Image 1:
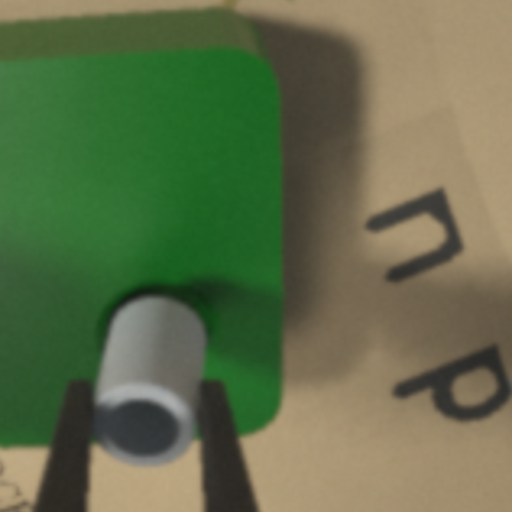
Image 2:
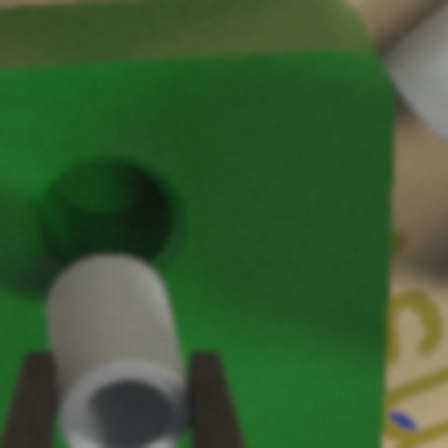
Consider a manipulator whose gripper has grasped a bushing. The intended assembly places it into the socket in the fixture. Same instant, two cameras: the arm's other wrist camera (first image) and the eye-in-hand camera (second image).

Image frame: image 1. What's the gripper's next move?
Swing the bushing's tail end 6° right, pivoting on its tip. Shift the bushing 4.8 mm farther from the camera. Then slide it straight in.
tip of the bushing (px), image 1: (158, 338)
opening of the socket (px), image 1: (159, 335)
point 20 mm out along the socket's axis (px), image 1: (160, 422)
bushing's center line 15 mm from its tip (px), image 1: (146, 407)
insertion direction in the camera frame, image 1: [0.00, -0.43, 0.90]
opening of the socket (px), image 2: (104, 227)
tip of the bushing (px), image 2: (106, 306)
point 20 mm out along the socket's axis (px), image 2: (102, 331)
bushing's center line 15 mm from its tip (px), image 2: (121, 391)
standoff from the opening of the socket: 8.3 mm
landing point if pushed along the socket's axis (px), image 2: (107, 265)
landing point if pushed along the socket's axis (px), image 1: (157, 305)
